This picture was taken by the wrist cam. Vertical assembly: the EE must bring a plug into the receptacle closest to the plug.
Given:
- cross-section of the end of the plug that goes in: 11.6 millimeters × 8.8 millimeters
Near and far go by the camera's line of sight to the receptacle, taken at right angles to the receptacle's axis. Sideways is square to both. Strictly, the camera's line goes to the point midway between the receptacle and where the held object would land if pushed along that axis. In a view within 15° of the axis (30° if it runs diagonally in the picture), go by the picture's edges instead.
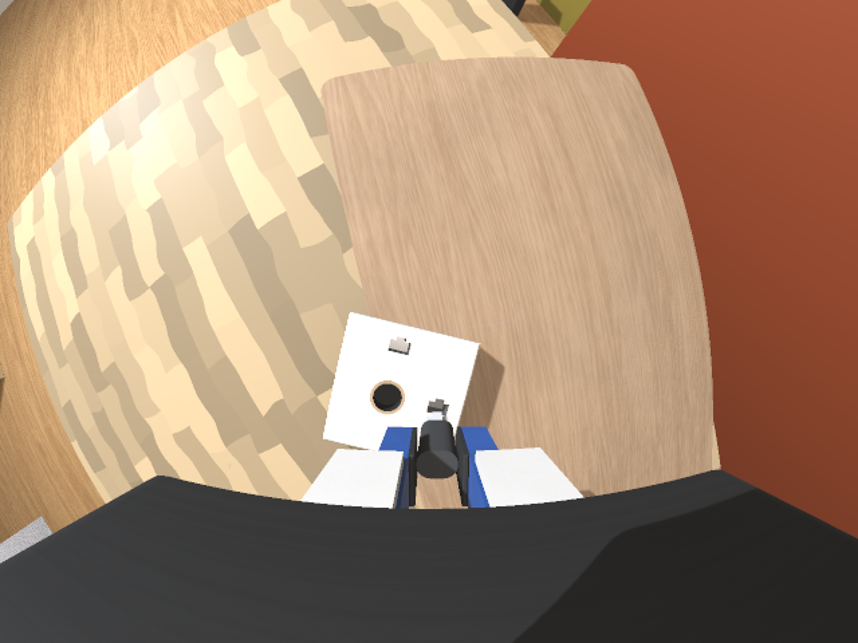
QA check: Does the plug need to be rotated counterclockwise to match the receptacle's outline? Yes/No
No

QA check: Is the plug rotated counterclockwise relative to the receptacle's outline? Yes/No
Yes

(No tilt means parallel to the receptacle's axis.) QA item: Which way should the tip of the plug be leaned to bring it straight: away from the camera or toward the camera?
The tip should be leaned 5° toward the camera.

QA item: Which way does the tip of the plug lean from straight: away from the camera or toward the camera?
The tip leans 5° away from the camera.

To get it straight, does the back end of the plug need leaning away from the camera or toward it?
Away from the camera

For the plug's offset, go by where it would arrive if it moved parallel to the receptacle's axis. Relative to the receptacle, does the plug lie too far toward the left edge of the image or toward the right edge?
It lies too far toward the left edge.

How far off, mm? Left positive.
4 mm

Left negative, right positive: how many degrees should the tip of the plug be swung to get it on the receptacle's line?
-7°

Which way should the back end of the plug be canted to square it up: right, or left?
It should be canted right.
